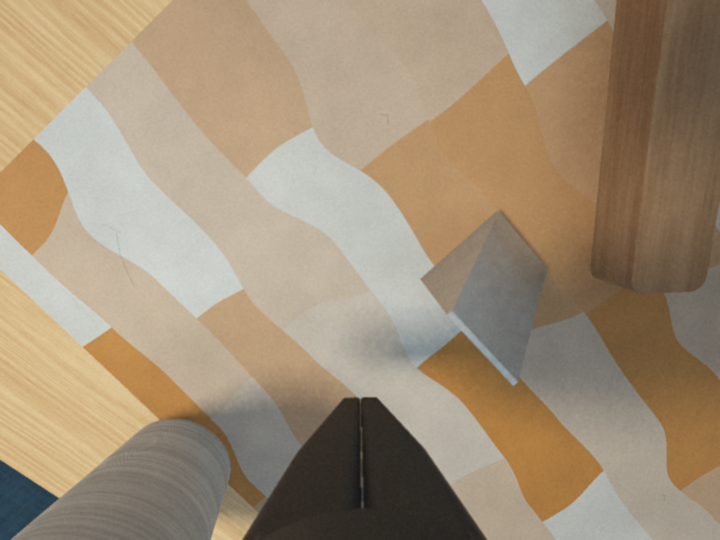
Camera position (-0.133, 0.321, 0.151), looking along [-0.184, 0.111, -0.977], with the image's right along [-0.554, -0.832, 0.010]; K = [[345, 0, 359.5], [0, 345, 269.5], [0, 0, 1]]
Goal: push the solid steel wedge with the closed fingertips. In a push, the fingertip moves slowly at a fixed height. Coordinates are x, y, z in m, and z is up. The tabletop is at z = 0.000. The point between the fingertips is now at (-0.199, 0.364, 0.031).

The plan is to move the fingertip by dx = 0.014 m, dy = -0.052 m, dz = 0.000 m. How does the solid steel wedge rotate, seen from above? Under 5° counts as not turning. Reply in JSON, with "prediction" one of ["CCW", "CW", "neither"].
{"prediction": "CW"}

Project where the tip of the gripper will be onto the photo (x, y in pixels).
(459, 300)
